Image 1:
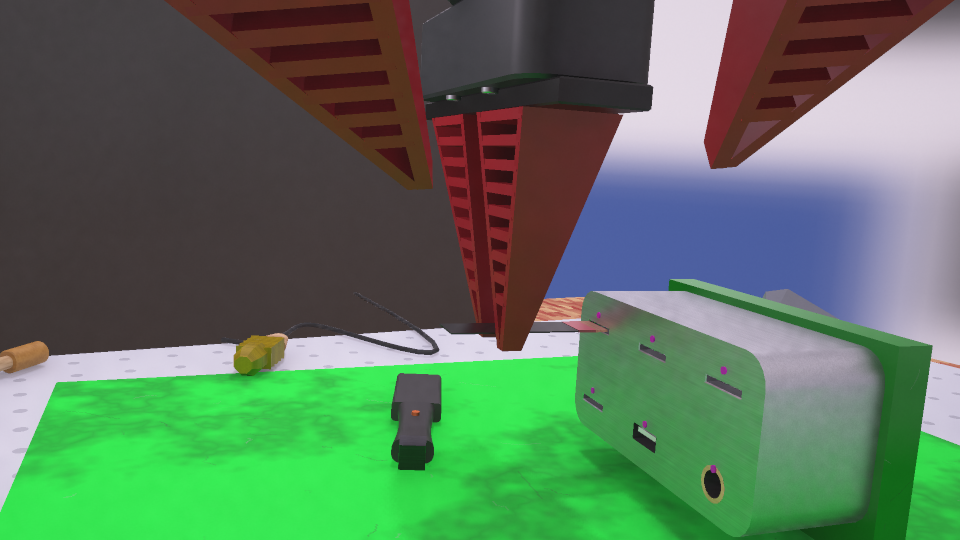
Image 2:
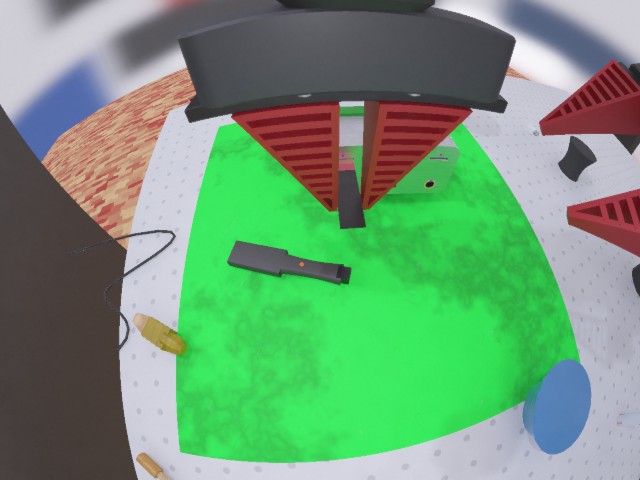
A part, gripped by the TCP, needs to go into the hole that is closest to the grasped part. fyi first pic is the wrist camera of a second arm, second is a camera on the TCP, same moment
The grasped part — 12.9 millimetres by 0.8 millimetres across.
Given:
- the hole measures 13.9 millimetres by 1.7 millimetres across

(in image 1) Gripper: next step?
It's lined up and straight, so push it straight in.
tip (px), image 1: (597, 326)
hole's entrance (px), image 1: (598, 327)
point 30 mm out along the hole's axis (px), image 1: (511, 328)
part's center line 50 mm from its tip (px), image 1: (449, 328)
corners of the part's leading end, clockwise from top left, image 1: (588, 320), (607, 329), (607, 332), (588, 323)
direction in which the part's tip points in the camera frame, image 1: [0.95, 0.01, 0.33]
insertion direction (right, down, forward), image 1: [0.95, 0.01, 0.33]
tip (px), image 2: (342, 159)
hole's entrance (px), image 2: (342, 160)
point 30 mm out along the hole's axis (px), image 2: (348, 195)
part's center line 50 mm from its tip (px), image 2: (352, 226)
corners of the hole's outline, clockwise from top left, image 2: (331, 159), (353, 158), (353, 160), (331, 161)
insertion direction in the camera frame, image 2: [-0.05, -0.85, 0.52]
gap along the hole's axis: 0 mm
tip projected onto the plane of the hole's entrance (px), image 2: (342, 159)
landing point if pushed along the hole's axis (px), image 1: (598, 326)
